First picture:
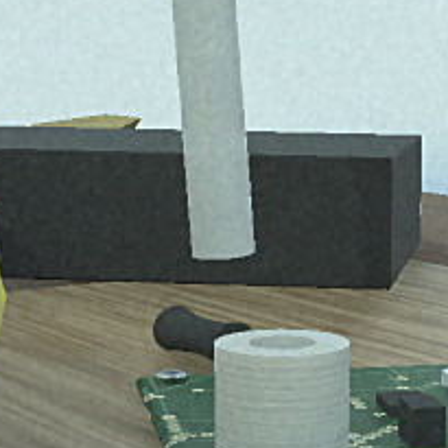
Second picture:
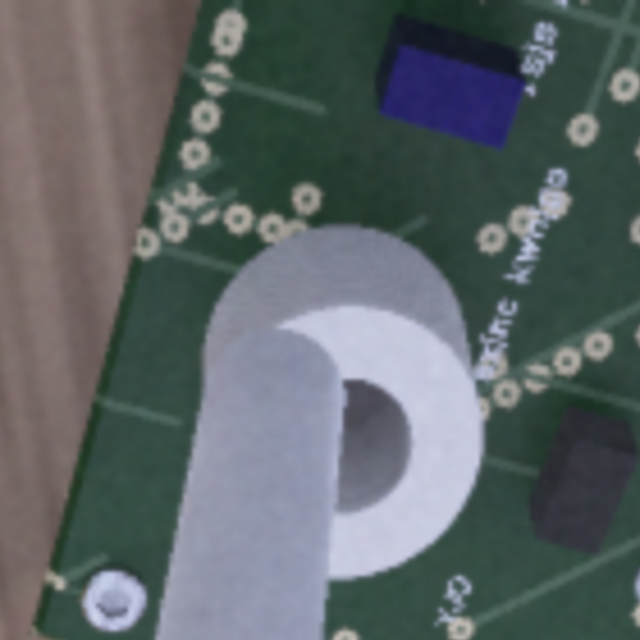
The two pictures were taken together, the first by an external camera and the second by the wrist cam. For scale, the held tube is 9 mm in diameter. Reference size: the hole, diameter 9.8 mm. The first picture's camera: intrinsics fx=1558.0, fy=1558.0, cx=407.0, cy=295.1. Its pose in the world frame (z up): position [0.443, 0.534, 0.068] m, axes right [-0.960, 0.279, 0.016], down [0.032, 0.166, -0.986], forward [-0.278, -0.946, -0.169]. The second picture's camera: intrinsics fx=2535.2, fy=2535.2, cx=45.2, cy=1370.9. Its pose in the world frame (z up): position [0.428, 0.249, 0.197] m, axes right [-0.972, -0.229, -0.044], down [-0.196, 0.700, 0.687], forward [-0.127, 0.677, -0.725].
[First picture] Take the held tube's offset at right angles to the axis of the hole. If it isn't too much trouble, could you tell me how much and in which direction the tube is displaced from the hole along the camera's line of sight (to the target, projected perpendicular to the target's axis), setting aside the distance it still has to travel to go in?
5.4 mm away from the camera

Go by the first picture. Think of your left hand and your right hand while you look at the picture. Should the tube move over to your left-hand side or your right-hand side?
It should move over to the right-hand side.

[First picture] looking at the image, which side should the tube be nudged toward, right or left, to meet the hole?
right

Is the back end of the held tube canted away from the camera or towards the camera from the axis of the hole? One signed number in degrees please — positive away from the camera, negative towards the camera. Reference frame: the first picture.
-2

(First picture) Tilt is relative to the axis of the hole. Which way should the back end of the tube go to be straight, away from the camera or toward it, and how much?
Away from the camera, 2 degrees.

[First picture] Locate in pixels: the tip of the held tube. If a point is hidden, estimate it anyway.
[223, 253]

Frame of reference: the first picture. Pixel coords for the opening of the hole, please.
[282, 342]

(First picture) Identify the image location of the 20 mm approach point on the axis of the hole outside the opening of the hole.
[282, 203]

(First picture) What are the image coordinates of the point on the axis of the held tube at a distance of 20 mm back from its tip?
[212, 115]

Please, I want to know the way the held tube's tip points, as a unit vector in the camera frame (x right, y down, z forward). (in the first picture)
[0.05, 0.98, 0.21]

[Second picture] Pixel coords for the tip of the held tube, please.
[273, 398]

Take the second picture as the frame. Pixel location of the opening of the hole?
[342, 447]

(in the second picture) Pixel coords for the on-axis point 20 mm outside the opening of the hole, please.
[355, 579]

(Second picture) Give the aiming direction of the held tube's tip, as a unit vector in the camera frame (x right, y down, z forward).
[0.12, -0.68, 0.72]

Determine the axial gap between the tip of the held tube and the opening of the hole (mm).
12.1

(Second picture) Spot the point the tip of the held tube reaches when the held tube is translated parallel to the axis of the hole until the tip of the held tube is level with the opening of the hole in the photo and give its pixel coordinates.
[270, 325]

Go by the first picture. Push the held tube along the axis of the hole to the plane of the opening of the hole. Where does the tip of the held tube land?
[224, 335]
